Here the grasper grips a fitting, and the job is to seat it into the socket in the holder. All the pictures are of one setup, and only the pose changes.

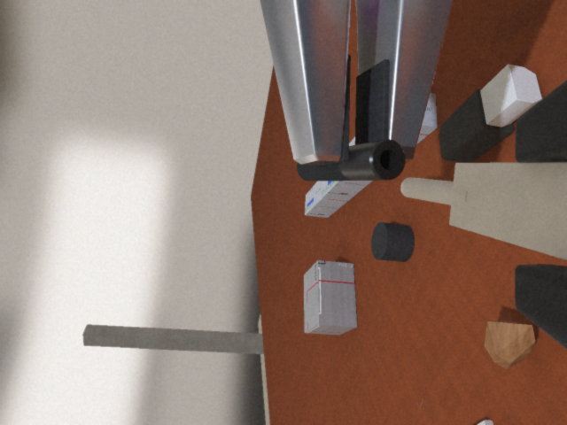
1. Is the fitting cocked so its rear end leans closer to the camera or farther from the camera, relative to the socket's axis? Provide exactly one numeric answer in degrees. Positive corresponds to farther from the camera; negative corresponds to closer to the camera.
0
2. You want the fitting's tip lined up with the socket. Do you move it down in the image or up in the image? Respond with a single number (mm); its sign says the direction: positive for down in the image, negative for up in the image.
-5
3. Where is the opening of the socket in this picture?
(388,159)
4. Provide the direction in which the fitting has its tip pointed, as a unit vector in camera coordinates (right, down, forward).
[-0.30, -0.14, 0.94]

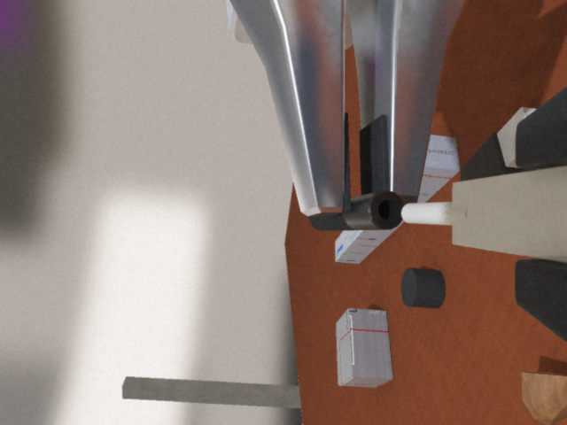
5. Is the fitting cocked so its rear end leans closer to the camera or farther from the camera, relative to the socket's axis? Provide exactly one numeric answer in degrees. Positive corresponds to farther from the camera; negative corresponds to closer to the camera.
4
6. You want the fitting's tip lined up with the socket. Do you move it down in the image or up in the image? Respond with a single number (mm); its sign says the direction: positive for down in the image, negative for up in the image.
-1
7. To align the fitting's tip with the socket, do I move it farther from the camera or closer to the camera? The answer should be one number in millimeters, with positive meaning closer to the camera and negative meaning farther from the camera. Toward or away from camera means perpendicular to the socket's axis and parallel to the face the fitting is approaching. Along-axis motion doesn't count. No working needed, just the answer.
0
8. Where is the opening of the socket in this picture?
(387,209)
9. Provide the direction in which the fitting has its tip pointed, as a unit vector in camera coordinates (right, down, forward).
[-0.29, 0.00, 0.96]

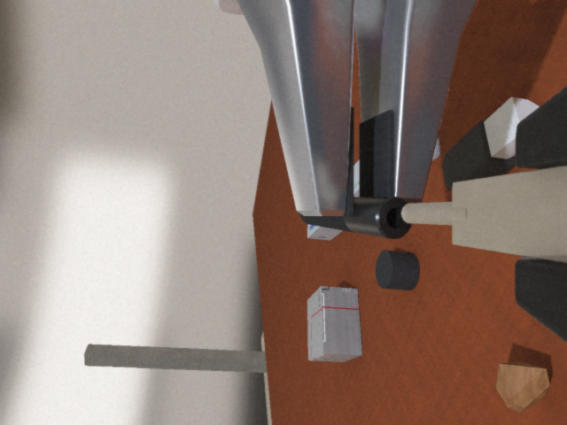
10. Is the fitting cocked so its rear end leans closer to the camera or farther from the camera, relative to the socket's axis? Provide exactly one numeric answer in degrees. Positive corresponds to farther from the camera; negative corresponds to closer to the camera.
0
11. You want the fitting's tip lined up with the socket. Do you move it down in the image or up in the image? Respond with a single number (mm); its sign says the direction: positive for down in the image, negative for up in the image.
1
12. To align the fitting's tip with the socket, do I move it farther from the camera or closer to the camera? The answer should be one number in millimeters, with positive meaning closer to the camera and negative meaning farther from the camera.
1
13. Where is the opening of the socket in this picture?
(395,218)
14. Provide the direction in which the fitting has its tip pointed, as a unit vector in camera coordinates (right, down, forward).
[-0.29, 0.00, 0.96]

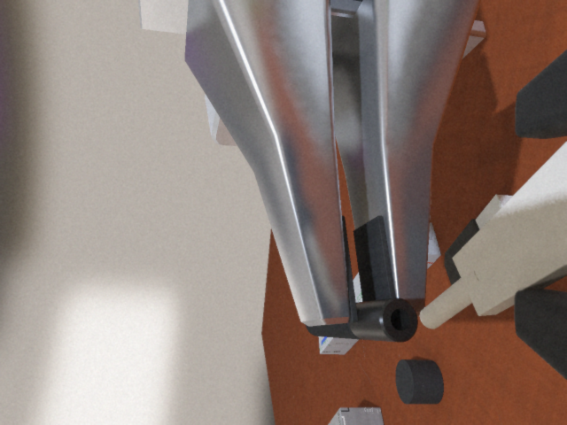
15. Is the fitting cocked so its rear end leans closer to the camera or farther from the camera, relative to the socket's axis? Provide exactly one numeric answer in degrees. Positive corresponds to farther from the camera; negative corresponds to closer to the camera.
-2
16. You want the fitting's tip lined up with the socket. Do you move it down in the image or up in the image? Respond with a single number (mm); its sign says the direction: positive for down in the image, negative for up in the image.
0
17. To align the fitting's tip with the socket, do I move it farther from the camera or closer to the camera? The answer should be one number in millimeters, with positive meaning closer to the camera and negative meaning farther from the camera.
1
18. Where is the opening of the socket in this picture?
(400,319)
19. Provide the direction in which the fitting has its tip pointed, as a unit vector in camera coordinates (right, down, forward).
[-0.21, 0.59, 0.78]

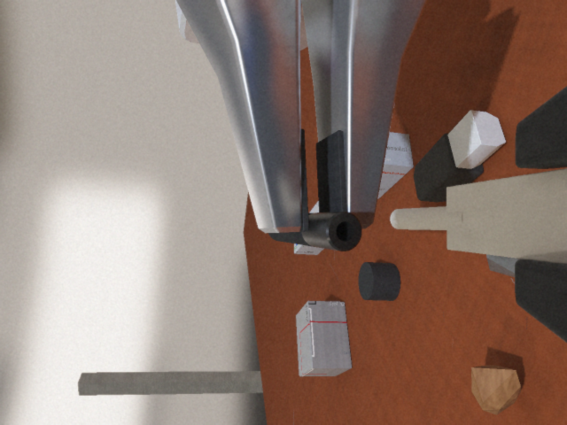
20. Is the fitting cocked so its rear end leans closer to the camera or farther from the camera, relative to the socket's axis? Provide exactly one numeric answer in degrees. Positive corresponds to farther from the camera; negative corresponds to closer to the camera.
5
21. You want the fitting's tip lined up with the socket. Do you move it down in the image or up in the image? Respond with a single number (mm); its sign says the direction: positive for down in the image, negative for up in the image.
3
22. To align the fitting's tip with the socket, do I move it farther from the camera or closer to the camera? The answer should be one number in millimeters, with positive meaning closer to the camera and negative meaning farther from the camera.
5
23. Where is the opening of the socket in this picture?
(345,231)
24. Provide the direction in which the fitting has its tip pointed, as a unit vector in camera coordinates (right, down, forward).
[-0.39, 0.03, 0.92]

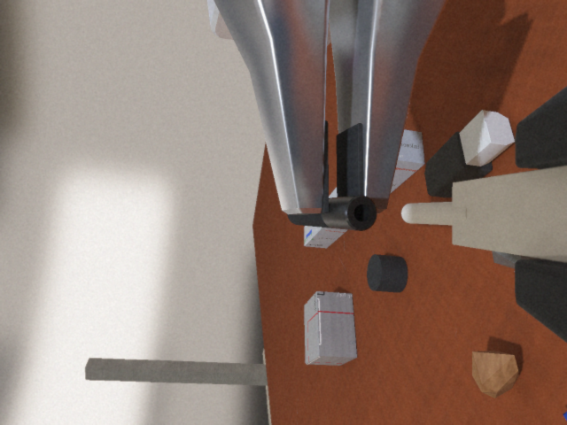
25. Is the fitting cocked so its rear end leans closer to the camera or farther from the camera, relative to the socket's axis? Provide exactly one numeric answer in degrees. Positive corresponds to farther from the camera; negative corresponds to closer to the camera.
0
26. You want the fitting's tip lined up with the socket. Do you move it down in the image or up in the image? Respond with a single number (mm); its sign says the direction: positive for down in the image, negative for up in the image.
0
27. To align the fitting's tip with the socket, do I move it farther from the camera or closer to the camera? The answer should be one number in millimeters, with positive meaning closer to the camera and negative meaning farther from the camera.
0
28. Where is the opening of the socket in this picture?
(362,213)
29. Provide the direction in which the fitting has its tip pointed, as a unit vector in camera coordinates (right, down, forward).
[-0.29, 0.00, 0.96]
